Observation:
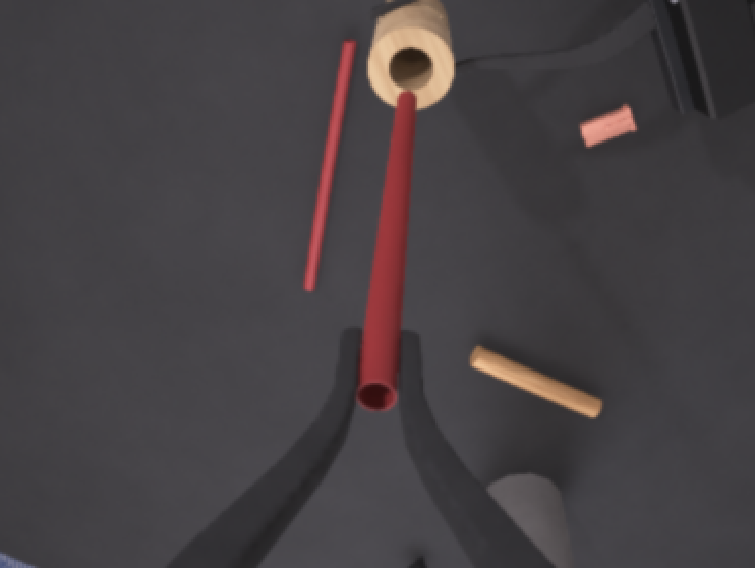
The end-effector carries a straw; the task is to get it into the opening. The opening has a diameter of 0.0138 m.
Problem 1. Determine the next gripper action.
Move the straw 5.6 mm towards the camera. Then guide it straight in.
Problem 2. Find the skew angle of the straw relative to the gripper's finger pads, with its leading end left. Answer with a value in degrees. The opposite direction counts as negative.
-2
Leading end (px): (407, 99)
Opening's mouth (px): (410, 68)
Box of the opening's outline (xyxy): [388, 47, 433, 90]
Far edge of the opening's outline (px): (409, 90)
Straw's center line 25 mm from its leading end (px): (403, 130)
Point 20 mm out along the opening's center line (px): (410, 90)
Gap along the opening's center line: 12.3 mm
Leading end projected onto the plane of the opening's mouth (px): (407, 86)
